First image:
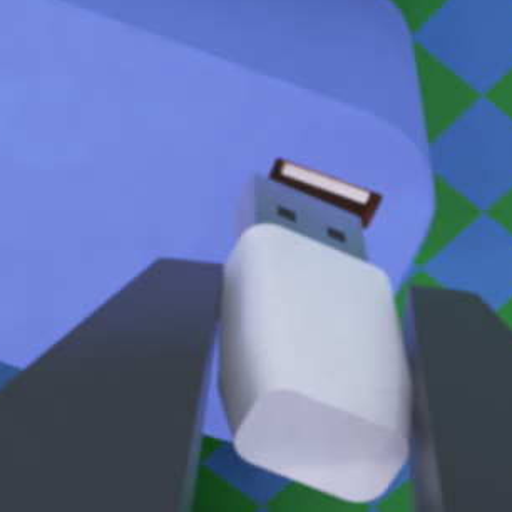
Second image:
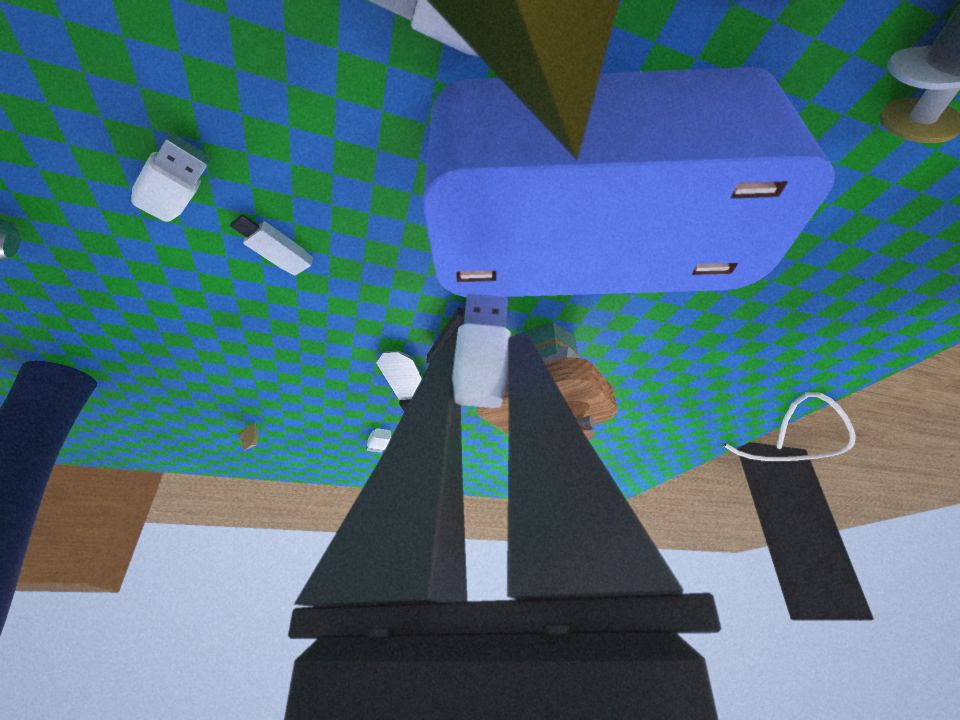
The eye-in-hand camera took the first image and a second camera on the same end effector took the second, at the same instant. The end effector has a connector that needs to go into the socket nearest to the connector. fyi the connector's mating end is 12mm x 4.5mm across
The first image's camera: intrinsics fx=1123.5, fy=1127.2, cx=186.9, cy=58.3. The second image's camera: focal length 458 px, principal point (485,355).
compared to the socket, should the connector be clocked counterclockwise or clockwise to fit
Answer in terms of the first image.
counterclockwise
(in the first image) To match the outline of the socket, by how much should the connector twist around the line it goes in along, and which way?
Anticlockwise, 6°.
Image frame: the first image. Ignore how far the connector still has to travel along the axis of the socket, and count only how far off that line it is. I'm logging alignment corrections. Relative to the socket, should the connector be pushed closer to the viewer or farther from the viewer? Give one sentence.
It should be pushed farther from the viewer.
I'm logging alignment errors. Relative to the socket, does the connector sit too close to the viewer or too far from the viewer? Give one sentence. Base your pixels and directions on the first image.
It sits too close to the viewer.
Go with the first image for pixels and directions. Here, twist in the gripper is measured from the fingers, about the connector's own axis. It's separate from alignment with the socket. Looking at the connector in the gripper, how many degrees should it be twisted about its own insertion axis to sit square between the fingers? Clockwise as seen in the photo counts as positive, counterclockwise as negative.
-22°
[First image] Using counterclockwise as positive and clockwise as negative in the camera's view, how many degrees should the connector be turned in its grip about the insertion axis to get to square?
+22°
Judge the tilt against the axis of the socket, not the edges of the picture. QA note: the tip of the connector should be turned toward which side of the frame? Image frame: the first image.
Right
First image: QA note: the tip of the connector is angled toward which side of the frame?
Left
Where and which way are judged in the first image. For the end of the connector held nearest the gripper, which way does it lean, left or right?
right
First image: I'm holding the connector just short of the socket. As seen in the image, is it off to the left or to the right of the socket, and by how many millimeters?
To the left, 2.5 mm
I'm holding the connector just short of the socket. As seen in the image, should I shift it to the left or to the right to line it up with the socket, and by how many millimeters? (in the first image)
To the right, 2.5 mm
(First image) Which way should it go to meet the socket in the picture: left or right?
Right
